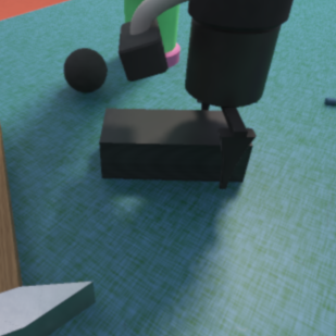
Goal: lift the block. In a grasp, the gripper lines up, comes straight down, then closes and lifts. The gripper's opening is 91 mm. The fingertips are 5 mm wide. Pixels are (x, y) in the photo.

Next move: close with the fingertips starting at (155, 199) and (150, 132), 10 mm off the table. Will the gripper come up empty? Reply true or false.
false
